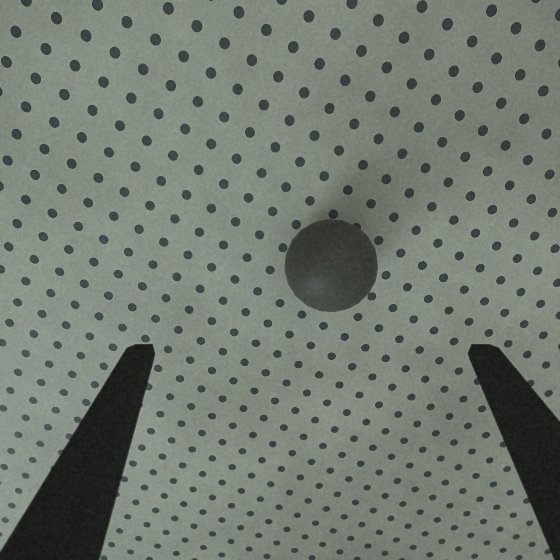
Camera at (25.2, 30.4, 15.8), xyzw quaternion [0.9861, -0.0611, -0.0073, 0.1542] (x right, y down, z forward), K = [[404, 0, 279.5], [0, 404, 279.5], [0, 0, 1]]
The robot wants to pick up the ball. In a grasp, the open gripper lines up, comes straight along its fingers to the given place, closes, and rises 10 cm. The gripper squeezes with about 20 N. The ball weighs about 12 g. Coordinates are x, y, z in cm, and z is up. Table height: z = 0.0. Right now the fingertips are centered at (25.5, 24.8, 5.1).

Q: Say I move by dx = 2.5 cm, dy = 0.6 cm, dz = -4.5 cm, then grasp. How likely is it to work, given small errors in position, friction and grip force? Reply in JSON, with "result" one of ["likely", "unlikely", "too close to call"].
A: {"result": "too close to call"}
